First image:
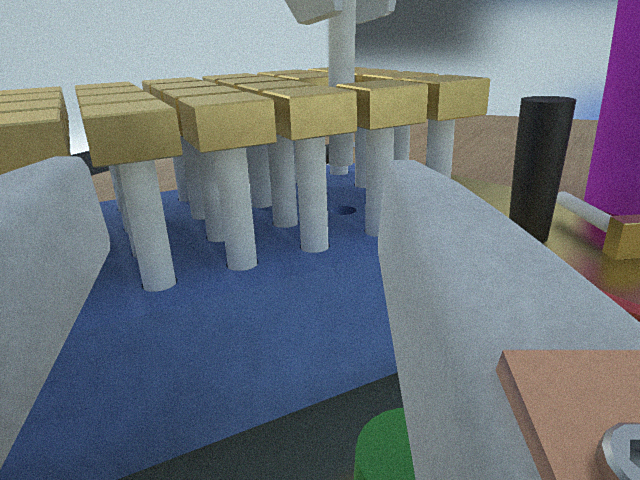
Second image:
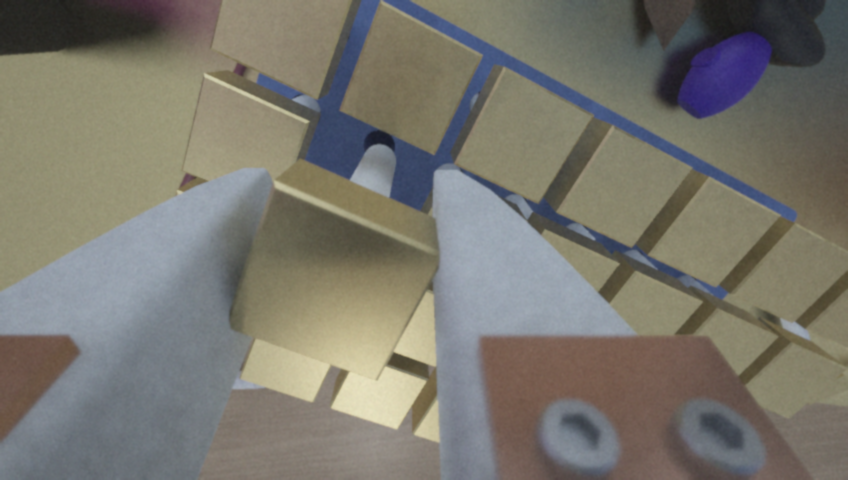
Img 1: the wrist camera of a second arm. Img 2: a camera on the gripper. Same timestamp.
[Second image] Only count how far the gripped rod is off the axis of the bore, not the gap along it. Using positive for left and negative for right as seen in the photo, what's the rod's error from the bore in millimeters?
-2 mm
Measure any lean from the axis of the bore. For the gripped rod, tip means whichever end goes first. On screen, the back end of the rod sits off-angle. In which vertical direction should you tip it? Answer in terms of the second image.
Down
